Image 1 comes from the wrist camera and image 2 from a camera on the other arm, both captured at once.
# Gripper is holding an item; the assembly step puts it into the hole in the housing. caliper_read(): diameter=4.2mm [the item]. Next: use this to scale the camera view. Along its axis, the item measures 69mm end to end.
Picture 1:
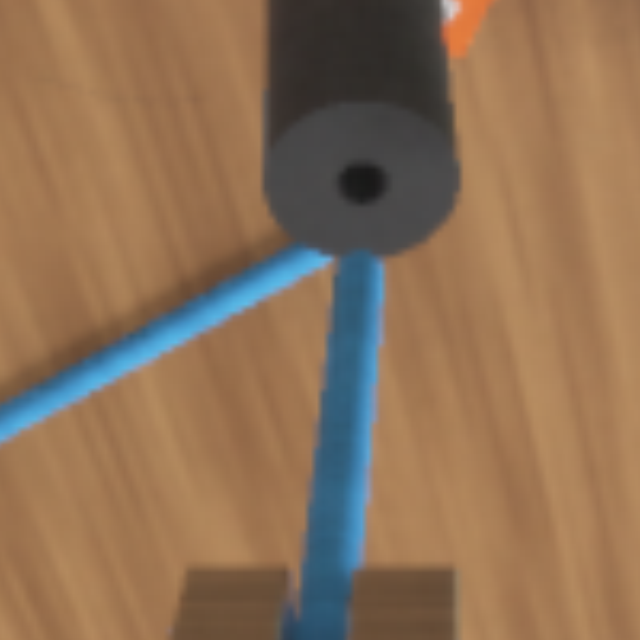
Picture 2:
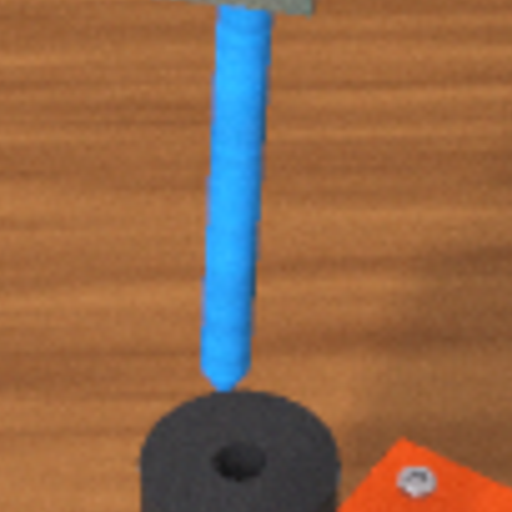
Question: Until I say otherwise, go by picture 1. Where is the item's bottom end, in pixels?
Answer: [361, 255]
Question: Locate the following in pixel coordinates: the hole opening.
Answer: [362, 183]
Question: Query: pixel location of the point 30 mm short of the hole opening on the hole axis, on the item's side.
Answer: [372, 415]
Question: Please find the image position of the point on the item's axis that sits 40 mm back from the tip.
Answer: [328, 593]
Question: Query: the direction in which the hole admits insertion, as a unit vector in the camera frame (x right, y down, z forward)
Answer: [-0.08, -0.59, 0.80]
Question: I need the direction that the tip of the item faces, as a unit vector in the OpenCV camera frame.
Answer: [0.00, -0.56, 0.83]
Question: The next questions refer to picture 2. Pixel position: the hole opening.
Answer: [239, 461]
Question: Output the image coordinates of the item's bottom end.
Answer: [224, 387]
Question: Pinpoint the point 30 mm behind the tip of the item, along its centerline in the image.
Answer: [240, 92]
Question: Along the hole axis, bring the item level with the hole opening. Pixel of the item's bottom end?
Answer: [225, 456]
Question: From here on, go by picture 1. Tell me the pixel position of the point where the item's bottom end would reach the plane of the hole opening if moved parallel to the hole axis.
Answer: [358, 195]
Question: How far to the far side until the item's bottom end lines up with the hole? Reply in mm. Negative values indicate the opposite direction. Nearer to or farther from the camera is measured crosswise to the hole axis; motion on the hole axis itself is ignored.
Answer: -1.3
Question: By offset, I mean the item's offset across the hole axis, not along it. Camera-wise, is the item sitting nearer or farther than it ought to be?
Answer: farther
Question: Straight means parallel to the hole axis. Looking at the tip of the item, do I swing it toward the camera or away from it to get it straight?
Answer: Toward
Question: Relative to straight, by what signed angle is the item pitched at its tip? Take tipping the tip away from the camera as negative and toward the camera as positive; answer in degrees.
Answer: -2°
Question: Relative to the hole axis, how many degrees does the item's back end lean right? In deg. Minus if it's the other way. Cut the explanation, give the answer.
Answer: -5
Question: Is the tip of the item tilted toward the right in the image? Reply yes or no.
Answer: yes
